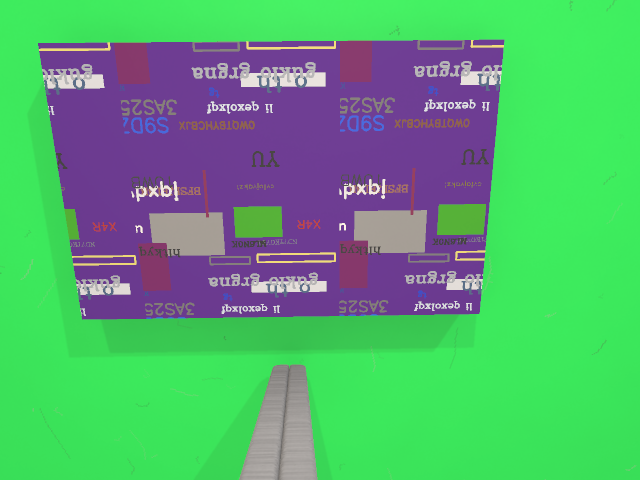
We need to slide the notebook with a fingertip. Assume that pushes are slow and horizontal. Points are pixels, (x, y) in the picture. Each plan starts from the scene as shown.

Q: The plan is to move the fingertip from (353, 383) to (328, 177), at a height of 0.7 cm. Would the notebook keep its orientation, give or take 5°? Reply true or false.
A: false

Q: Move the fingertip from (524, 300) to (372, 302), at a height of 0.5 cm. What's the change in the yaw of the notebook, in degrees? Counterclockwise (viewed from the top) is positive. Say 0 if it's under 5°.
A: -16

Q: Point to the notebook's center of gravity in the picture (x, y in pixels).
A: (278, 187)
